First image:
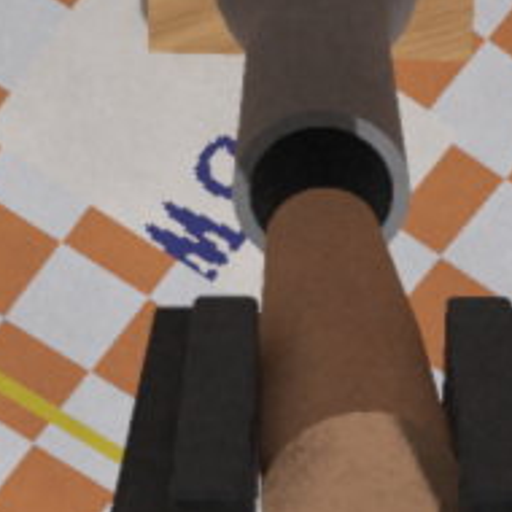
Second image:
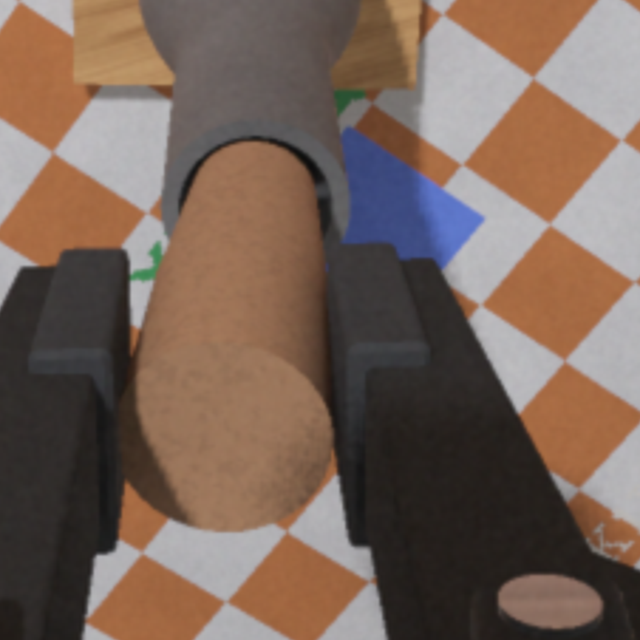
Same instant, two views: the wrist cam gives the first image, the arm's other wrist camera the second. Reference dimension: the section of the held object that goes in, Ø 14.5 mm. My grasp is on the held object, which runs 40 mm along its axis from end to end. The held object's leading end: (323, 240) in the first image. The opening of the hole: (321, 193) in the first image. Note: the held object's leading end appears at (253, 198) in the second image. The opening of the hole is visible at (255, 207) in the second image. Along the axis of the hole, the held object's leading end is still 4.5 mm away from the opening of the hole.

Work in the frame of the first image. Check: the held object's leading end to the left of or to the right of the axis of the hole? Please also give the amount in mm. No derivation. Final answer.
0 mm
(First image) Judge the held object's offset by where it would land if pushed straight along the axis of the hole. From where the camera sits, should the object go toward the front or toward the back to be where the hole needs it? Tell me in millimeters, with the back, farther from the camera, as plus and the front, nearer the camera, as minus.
-3 mm
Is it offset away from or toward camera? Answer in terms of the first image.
Away
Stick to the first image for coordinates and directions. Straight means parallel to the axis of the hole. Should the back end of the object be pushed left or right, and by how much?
Left, 3.6°
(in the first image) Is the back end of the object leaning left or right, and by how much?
Right, 3.6°
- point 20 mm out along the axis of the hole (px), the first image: (323, 295)
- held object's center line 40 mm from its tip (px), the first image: (362, 499)
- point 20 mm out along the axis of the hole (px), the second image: (257, 307)
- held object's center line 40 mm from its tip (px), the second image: (222, 437)
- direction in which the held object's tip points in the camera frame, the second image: [0.05, -0.34, 0.94]
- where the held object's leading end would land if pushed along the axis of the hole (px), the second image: (253, 179)
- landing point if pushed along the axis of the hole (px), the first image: (322, 219)
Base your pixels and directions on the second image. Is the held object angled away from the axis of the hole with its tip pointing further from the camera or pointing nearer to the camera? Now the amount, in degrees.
0.0 degrees
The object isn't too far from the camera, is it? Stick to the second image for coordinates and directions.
No, it isn't.
